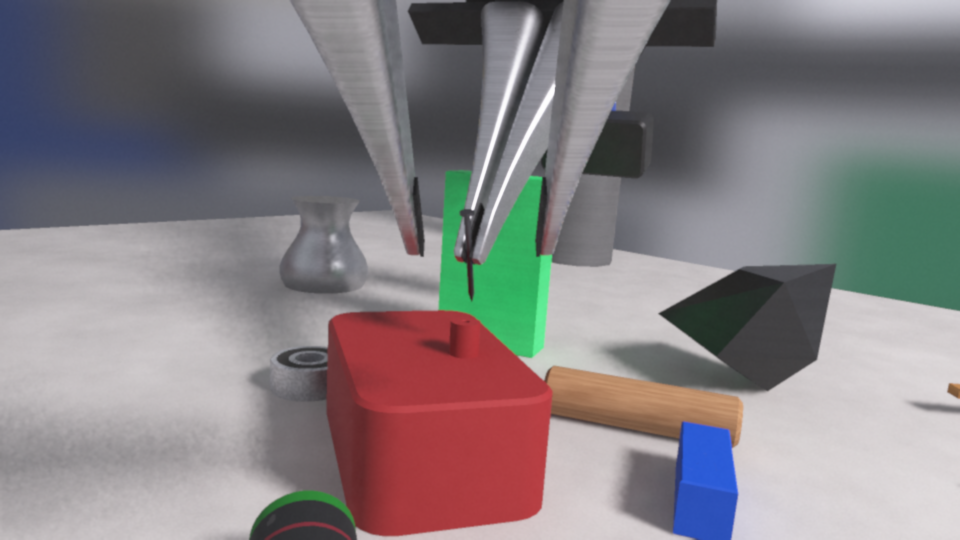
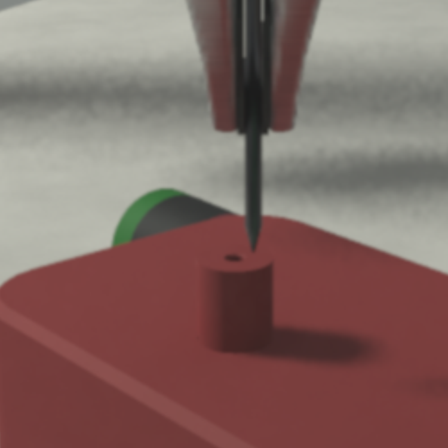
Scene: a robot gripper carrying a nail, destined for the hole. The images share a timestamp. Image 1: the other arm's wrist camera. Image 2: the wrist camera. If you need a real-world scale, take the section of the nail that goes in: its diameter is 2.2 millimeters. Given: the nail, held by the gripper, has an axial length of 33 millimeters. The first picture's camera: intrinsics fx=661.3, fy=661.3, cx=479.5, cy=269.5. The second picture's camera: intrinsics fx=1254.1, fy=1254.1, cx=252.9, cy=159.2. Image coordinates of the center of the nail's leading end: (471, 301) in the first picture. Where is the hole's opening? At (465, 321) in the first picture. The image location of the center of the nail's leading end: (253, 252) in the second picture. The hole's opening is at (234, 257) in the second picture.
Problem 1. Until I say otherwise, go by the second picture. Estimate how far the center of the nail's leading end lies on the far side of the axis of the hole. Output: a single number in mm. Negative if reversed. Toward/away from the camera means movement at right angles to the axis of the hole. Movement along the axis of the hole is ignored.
-10

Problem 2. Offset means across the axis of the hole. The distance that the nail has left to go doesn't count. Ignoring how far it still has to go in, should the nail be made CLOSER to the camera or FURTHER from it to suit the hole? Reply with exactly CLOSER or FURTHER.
FURTHER

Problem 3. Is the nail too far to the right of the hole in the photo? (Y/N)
Y

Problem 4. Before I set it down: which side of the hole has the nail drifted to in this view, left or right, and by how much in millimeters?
Right, 2 millimeters

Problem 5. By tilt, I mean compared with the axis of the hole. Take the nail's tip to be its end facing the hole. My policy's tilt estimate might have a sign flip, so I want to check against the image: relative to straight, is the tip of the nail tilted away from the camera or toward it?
The tip is tilted toward the camera.

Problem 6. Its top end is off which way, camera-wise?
Away from the camera.

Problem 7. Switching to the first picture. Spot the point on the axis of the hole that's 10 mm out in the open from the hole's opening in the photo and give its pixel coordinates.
(467, 292)

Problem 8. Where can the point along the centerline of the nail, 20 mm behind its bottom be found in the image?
(468, 249)

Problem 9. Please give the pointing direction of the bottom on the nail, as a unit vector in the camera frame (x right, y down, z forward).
[0.04, 0.90, 0.43]

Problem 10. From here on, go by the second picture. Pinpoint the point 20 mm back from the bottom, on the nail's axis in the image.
(253, 89)

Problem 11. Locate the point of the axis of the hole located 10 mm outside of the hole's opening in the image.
(234, 185)

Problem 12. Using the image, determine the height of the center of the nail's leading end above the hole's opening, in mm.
4

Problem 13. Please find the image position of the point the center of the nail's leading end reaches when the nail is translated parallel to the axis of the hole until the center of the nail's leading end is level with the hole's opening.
(253, 285)

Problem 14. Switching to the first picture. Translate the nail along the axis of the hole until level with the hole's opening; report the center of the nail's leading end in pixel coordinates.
(471, 313)

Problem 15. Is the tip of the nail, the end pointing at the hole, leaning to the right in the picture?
Yes

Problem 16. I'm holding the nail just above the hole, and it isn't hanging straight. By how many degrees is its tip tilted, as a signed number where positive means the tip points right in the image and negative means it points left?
6°
